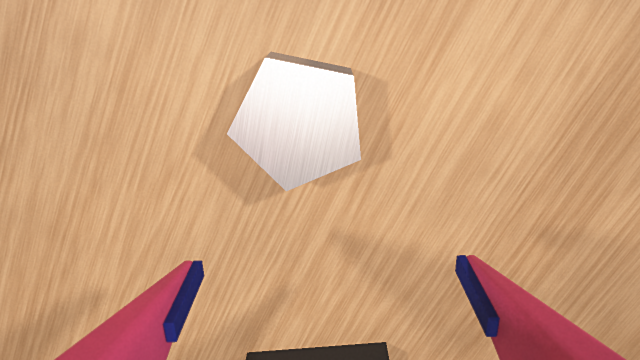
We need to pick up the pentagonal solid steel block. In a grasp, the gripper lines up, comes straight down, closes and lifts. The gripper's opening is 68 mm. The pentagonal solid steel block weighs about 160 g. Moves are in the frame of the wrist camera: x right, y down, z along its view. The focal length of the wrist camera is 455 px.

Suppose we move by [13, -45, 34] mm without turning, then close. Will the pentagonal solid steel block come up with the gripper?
No.

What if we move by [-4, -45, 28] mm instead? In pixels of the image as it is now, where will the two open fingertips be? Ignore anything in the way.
[212, 115] and [416, 110]

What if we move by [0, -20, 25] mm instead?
[223, 193] and [432, 188]

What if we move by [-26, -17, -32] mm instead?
[31, 213] and [370, 206]
